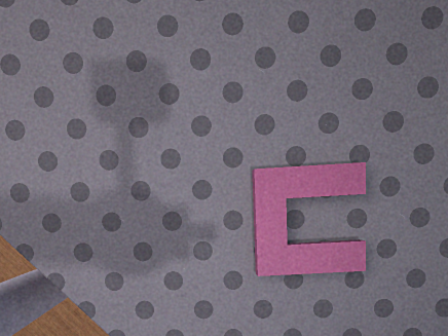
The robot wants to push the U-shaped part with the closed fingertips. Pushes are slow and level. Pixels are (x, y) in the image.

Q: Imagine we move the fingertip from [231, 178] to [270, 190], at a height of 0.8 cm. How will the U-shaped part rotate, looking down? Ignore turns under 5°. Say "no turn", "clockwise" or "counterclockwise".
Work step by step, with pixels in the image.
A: In the image, it goes mostly right.
The center of mass is at [301, 220].
The push's line passes above the center of mass.
Pushing right, above the center of mass, turns it clockwise.
Answer: clockwise
